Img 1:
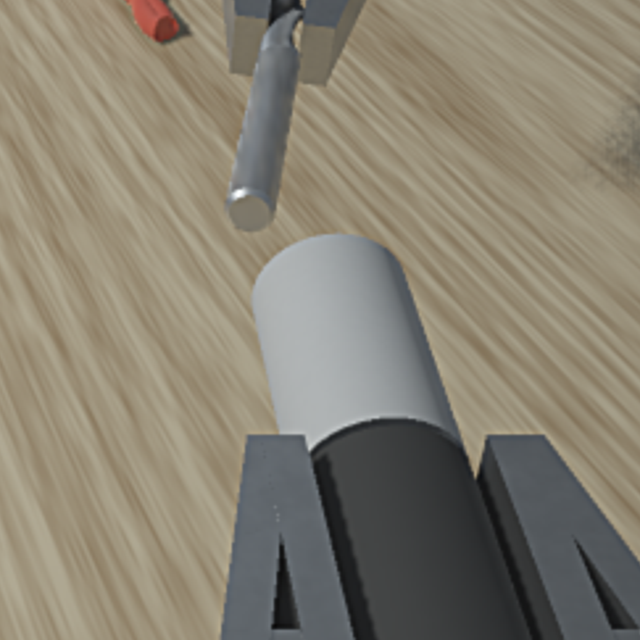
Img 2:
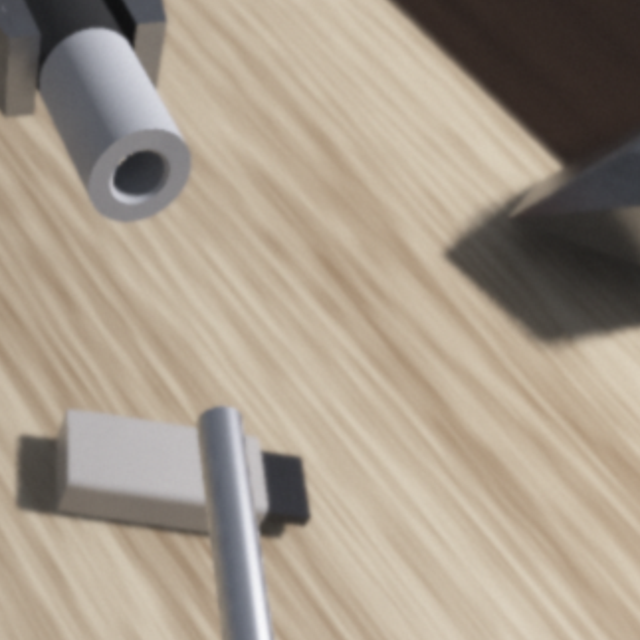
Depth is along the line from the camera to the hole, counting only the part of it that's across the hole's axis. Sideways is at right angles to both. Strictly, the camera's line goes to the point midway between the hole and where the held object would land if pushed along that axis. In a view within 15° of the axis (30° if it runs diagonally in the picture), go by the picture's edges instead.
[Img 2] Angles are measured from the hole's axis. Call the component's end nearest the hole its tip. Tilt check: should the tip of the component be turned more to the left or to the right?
left

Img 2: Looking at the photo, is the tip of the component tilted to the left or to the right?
To the right.

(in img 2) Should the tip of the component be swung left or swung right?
It should be swung left.

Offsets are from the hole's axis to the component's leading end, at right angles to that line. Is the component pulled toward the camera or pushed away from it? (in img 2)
pushed

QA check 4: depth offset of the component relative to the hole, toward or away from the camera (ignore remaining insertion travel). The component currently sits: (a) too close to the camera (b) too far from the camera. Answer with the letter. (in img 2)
b

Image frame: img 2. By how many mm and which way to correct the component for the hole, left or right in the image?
3.8 mm right
